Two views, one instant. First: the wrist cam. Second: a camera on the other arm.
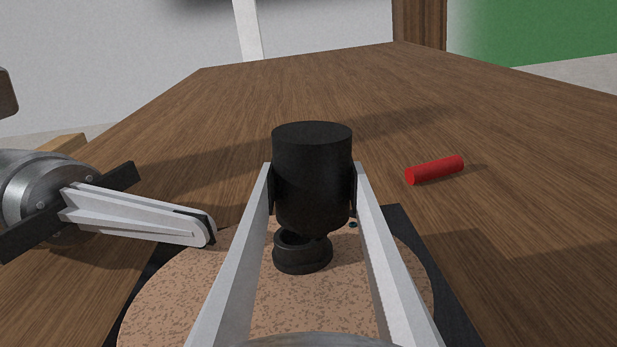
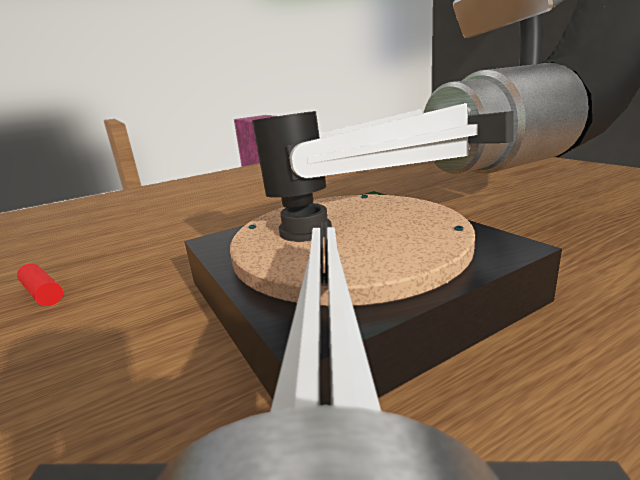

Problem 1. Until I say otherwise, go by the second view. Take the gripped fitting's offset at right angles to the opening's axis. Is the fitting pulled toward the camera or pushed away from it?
pushed
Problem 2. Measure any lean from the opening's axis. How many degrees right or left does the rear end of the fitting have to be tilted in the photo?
3° right.
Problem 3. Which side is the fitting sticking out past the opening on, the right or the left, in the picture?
left
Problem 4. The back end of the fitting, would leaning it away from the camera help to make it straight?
No
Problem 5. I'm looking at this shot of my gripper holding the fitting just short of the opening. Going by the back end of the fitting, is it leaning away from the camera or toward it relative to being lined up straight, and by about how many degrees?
Away from the camera, 6°
